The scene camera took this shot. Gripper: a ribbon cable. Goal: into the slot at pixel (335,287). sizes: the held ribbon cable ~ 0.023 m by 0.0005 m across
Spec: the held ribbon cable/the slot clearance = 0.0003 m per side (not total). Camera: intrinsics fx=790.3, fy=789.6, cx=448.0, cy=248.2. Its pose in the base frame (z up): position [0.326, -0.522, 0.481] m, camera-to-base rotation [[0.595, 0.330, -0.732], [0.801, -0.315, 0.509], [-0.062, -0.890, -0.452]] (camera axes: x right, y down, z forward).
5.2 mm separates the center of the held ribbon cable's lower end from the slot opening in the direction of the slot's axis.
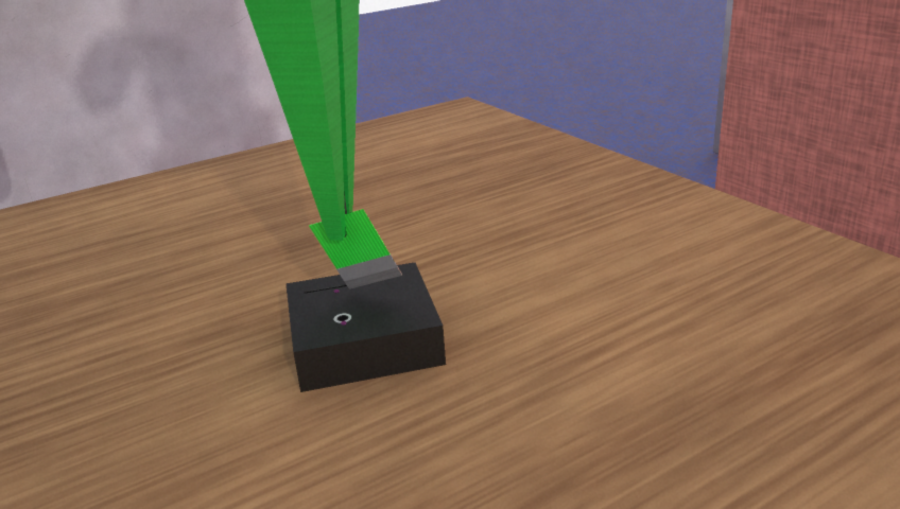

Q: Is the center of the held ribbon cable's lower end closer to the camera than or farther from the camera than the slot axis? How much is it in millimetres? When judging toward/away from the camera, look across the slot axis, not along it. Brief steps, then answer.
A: Lower end at (375, 282), slot at (335, 287)
Gap along the axis ≈ 5.2 mm
Pushed straight in, it lands at (376, 293)
Its miss has a component of 12.4 px closer to the camera
Scale that way ≈ 1.28 px/mm
Offset = 12.4 / 1.28 = 9.7 mm
=> closer, 9.7 mm

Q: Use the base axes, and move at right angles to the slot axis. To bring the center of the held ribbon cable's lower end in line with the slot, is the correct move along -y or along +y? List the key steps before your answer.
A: Move right ≈ -15.1 mm, along [0.45, 0.89, 0.00]
Move farther from the camera ≈ 9.7 mm, along [-0.89, 0.45, 0.00]
y: -15.1 × 0.89 + 9.7 × 0.45 = -9.1 mm
=> -y

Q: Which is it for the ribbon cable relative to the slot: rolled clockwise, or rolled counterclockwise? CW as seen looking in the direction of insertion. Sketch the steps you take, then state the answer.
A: Across its lower end, its midline runs from (350, 288) to (401, 275)
Matched to the slot, that would run from (349, 296) to (401, 267)
So it's rolled about 26° clockwise
=> clockwise

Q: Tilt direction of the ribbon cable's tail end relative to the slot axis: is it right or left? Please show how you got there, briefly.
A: Lower end at (375, 282)
20 mm back along its center line: (350, 240)
If it were straight, that would be at (369, 233)
The difference has a component of 20.5 px left
At about 2.79 px/mm, that's 20.5 / 2.79 = 7.3 mm
Its tail end leans asin(7.3 / 20) = 21° that way, so its lower end points right
=> left

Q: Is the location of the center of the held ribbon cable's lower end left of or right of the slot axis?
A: right

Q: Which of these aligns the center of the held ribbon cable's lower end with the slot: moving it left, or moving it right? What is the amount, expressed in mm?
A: left, 15.1 mm

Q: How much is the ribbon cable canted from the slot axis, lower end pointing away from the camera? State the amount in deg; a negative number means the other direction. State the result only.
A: 2

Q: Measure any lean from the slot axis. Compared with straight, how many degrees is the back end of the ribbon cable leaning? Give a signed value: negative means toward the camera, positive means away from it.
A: -2°

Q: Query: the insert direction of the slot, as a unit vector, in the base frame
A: [0.00, 0.00, -1.00]

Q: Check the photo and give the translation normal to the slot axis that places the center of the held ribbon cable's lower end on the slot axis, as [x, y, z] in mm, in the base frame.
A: [-15.5, -9.1, 0.0]

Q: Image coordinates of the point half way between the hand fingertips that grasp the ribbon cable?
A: (340, 234)

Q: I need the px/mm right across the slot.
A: 2.6
